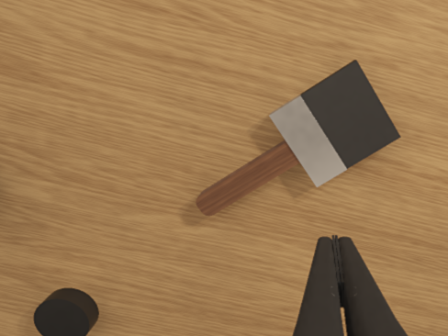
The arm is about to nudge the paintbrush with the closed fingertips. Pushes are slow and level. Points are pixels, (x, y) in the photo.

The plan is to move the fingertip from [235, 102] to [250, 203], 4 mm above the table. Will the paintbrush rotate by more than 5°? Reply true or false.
true
